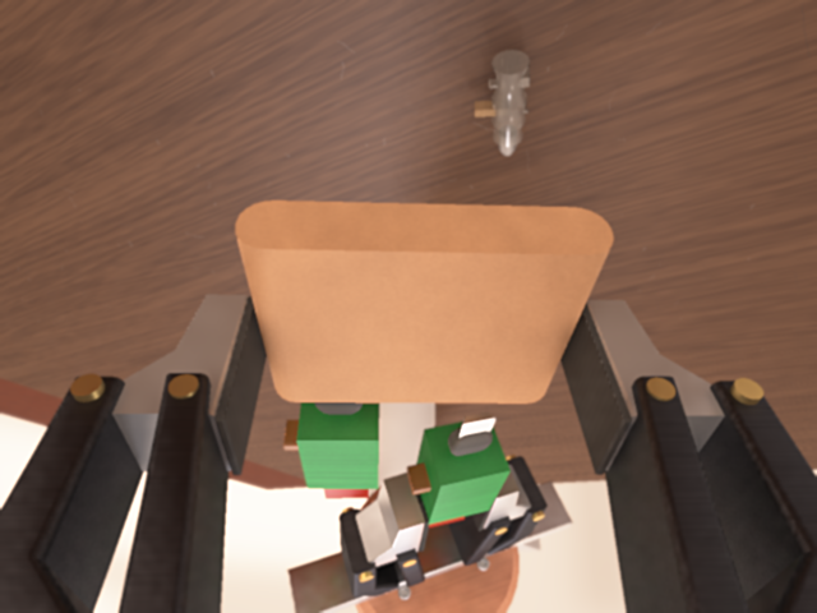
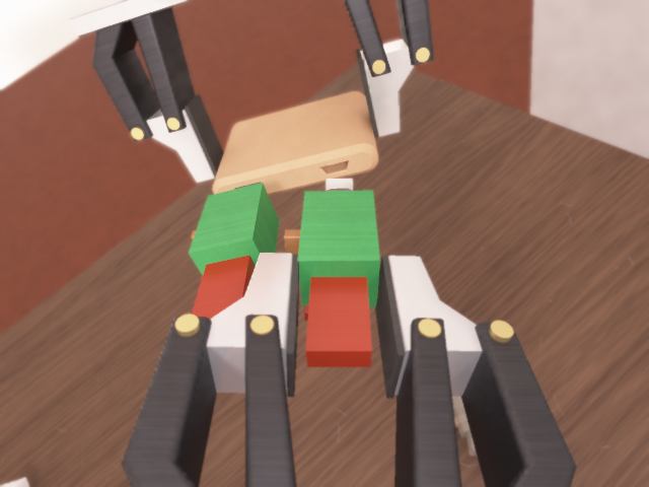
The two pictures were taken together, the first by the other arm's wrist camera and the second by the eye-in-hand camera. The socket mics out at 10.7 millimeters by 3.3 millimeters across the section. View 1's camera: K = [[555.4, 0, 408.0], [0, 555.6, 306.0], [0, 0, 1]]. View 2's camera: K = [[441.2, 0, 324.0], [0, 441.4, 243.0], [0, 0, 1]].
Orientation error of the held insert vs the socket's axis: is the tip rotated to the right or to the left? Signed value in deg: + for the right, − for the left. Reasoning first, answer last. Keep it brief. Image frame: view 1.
Tip at [478, 417]
50 mm back along its center line: [450, 492]
If it were straight, that would be at [456, 492]
The difference has a component of 5.6 px to the left
At about 3.11 px/mm, that's 5.6 / 3.11 = 1.8 mm
Its tail end leans asin(1.8 / 50) = 2° that way, so its tip points to the right
Answer: +2
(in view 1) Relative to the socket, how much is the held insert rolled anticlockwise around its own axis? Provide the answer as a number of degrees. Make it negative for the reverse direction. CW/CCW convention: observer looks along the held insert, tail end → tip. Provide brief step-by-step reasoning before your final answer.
Across its tip, its midline runs from [462, 420] to [494, 414]
Matched to the socket, that would run from [461, 417] to [494, 417]
So it's rolled about 13° clockwise
Answer: -13
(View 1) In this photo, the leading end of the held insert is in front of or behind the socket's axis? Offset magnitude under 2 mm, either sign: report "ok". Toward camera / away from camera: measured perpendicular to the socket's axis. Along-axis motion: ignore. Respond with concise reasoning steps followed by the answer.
View 1: tip at [478, 417], socket at [478, 385]
View 2: tip at [339, 181], socket at [335, 168]
Let g be the gap along the axis, d the offset away from view 1's camera, and s the offset to the right in view 1
s ≈ 2.1 mm
In view 1 it looks 8.0 mm out along the axis: 0.55 g - 0.83 d + 0.01 s = 8.0
In view 2 it looks 4.3 mm out along the axis: 0.51 g + 0.74 d - 0.44 s = 4.3
Solving: g = 12.3 mm, d = -1.4 mm
Answer: ok
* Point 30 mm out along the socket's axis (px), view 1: [463, 441]
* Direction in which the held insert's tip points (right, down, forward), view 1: [0.09, -0.64, -0.76]
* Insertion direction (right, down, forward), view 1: [0.05, -0.64, -0.76]
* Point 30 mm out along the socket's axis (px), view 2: [338, 218]
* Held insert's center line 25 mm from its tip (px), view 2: [339, 227]
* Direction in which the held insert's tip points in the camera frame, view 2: [0.03, -0.66, 0.75]
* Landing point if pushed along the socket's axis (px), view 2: [338, 162]
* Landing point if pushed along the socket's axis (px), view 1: [485, 392]
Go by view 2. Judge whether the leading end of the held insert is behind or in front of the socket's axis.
In front
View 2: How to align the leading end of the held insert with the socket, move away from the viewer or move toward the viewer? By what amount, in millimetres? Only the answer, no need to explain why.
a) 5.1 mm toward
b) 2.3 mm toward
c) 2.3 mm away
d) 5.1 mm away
c
